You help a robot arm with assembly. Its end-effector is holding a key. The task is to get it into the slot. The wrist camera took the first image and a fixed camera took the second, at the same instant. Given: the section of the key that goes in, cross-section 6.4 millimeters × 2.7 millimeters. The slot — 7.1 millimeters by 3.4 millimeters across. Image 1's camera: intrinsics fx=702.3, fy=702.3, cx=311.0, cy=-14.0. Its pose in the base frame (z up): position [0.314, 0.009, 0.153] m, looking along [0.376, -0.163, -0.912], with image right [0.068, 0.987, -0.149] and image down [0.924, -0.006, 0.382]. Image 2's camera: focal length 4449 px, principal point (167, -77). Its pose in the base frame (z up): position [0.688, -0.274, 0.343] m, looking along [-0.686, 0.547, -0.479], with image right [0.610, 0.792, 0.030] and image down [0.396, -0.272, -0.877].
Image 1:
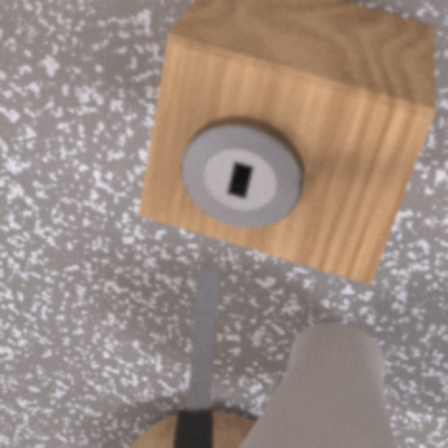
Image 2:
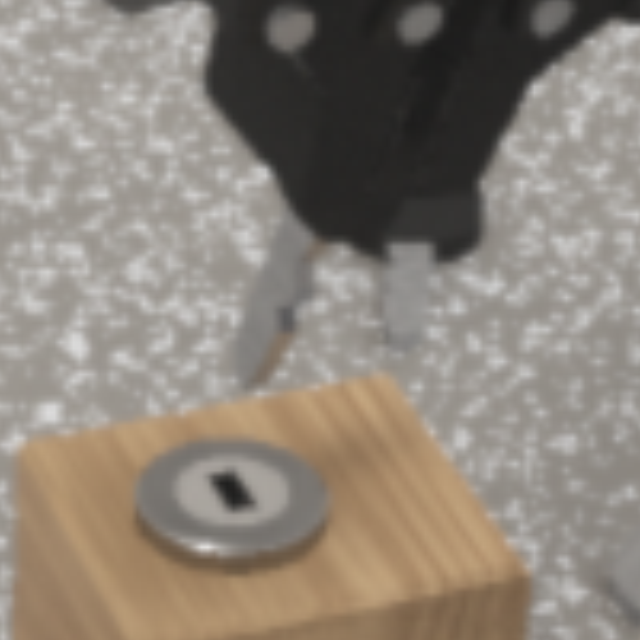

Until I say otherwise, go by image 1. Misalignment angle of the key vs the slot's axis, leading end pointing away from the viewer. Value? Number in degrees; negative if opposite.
-6

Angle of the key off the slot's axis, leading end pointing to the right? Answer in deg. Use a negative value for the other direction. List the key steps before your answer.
Leading end at (210, 267)
20 mm back along its center line: (199, 407)
If it were straight, that would be at (164, 389)
The difference has a component of 39.4 px to the right
At about 8.07 px/mm, that's 39.4 / 8.07 = 4.9 mm
Its tail end leans asin(4.9 / 20) = 14° that way, so its leading end points to the left
Answer: -14

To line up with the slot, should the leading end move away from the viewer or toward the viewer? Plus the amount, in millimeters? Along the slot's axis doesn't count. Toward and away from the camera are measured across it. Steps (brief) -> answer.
Image 1: leading end at (210, 267), slot at (240, 180)
Image 2: leading end at (250, 382), slot at (232, 491)
Let g be the gap along the axis, d the offset away from image 1's camera, and s the offset to the right in image 1
s ≈ 0.4 mm
In image 1 it looks 13.2 mm out along the axis: 0.65 g + 0.76 d = 13.2
In image 2 it looks 11.5 mm out along the axis: 0.81 g - 0.56 d + 0.17 s = 11.5
Solving: g = 16.4 mm, d = 3.3 mm
Answer: 3.3 mm toward

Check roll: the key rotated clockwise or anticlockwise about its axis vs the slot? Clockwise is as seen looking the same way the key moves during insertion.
Anticlockwise
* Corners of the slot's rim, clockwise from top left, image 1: (234, 160), (253, 166), (245, 199), (226, 193)
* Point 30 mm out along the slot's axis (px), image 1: (184, 327)
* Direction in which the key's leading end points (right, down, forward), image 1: [-0.05, -0.54, 0.84]
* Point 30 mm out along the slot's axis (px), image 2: (242, 257)
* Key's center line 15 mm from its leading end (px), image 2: (293, 270)
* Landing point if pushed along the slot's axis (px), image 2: (244, 509)
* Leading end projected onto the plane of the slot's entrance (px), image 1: (237, 195)

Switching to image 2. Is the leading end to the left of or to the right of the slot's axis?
Right

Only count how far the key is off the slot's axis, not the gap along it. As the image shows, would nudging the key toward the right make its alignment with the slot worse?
Yes
